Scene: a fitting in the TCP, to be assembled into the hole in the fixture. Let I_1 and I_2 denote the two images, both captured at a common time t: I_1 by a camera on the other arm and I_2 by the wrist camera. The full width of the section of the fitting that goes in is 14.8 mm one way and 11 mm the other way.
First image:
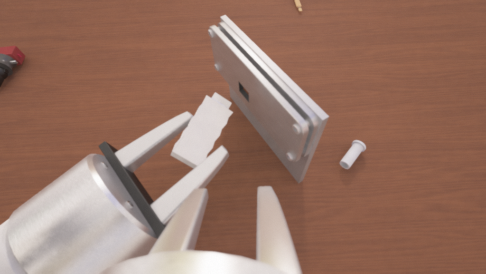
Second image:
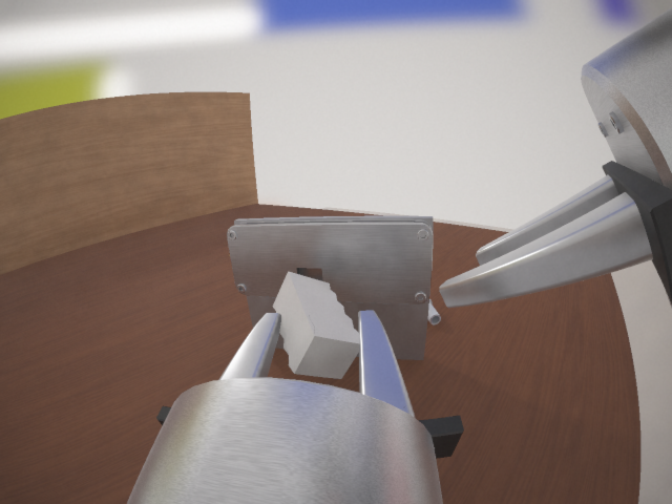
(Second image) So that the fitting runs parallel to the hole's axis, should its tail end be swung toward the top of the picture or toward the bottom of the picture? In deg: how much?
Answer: 6° up
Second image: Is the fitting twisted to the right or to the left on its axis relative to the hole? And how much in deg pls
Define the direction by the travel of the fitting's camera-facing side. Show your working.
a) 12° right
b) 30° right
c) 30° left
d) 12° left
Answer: Across its tip, its midline runs from [285, 283] to [309, 290]
Matched to the hole, that would run from [284, 289] to [310, 284]
So it's rolled about 30° to the right
So: b
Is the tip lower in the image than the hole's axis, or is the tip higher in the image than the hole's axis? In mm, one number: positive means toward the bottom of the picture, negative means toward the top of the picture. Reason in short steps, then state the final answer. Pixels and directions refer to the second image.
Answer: Tip at [297, 286], hole at [310, 277]
Gap along the axis ≈ 19.8 mm
Pushed straight in, it lands at [309, 272]
Its miss has a component of 4.7 px toward the top of the picture
Scale that way ≈ 1.59 px/mm
Offset = 4.7 / 1.59 = 3.0 mm
So: -3.0
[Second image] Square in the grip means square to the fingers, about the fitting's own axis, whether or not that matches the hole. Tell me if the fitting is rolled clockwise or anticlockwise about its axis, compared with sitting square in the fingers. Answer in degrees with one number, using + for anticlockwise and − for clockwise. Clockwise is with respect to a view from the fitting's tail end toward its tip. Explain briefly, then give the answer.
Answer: Across its tip, its midline runs from [285, 283] to [309, 290]
Square in the fingers, that would run from [284, 290] to [310, 283]
So it's rolled about 32° clockwise
So: -32
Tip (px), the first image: [221, 99]
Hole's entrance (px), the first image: [243, 92]
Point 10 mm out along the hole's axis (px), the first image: [233, 97]
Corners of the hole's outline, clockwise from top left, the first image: [238, 81], [248, 93], [249, 102], [239, 91]
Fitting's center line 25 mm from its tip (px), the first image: [205, 126]
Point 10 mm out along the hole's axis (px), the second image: [304, 284]
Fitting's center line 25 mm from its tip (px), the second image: [309, 314]
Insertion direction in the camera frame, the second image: [0.23, -0.31, 0.92]
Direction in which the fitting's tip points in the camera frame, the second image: [-0.32, -0.40, 0.86]
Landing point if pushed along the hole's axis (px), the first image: [243, 89]
